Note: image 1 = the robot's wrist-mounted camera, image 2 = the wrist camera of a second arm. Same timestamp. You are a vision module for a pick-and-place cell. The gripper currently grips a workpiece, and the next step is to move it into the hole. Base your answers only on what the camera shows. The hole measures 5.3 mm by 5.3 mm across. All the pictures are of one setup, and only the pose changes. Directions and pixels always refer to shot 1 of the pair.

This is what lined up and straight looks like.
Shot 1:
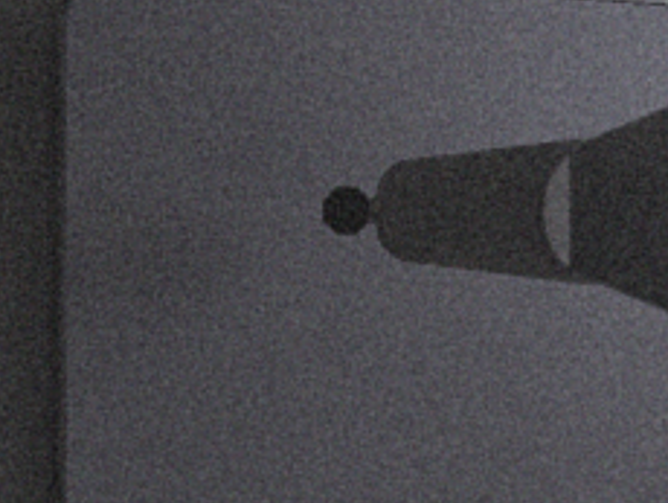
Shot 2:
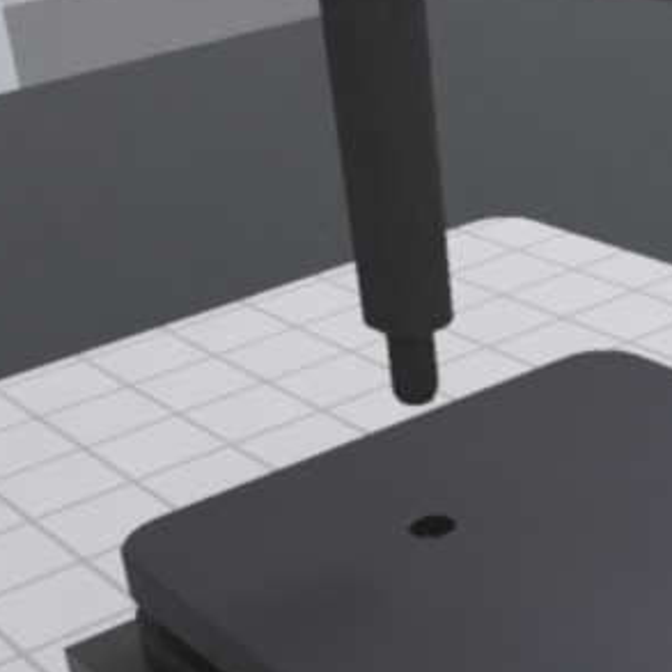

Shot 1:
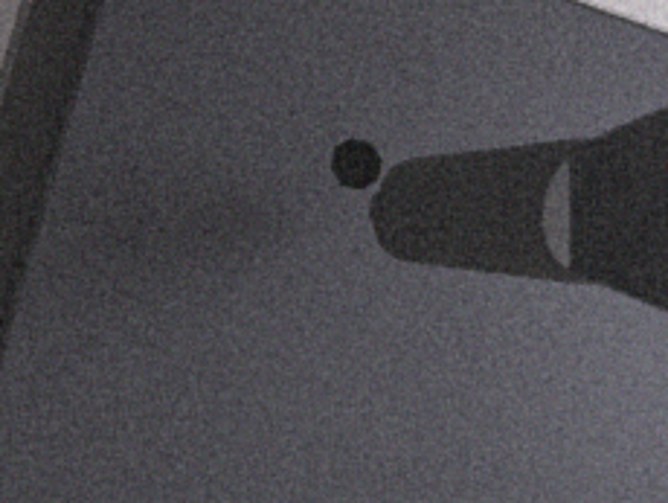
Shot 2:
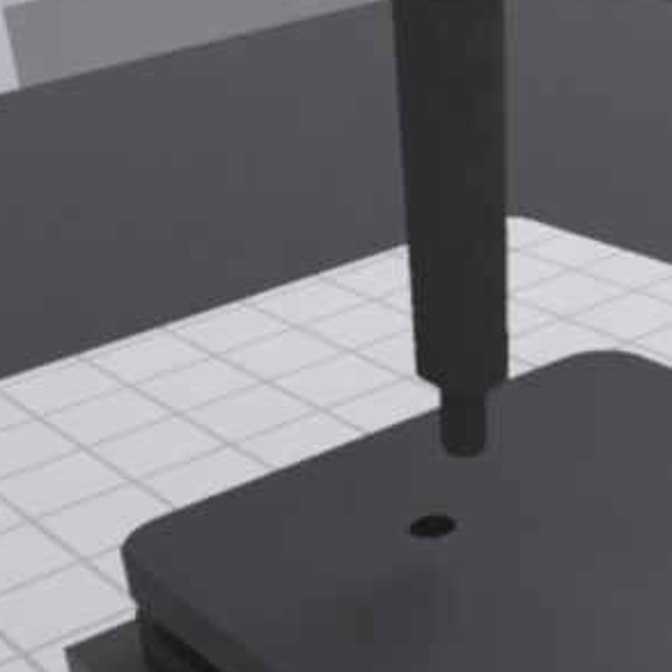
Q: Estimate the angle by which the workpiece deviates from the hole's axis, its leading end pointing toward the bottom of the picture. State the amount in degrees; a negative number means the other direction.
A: -4
